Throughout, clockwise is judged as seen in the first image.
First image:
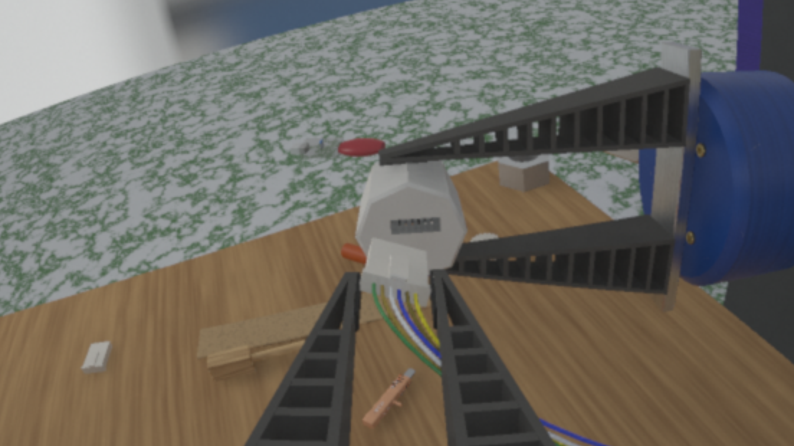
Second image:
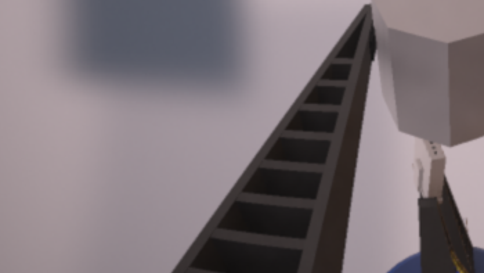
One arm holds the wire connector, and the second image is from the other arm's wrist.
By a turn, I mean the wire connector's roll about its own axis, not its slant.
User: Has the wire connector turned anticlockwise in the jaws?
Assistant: no

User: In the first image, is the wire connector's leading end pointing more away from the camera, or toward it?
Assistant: away

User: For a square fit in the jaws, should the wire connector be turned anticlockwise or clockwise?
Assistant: anticlockwise
